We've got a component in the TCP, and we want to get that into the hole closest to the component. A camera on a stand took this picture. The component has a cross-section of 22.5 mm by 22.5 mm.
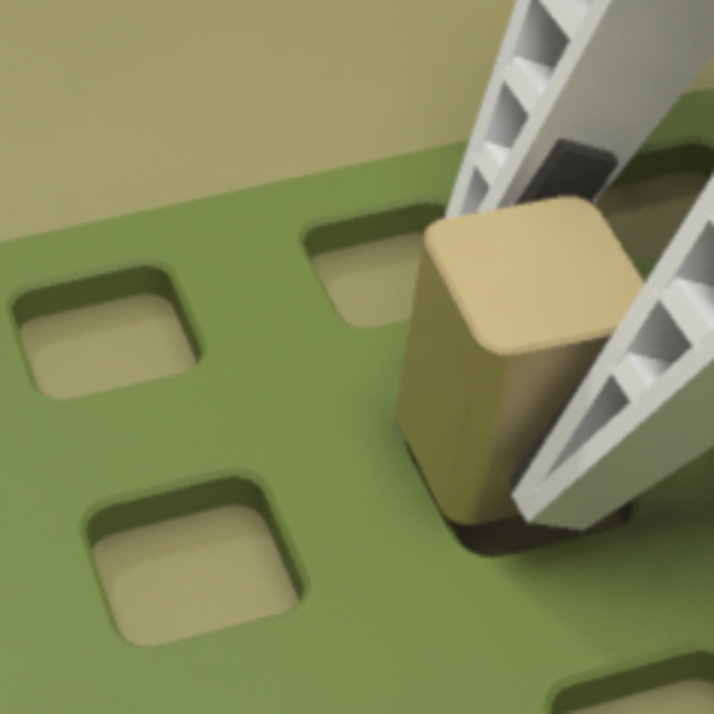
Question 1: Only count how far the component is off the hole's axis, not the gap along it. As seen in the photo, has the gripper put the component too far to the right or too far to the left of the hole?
It has put it too far to the left.
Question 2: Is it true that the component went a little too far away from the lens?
Yes
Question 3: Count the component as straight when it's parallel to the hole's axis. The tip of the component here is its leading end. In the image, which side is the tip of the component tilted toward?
Left
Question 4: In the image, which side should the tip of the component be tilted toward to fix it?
Right
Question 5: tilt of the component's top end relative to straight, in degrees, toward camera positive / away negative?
+3°
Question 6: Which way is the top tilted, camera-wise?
Toward the camera.
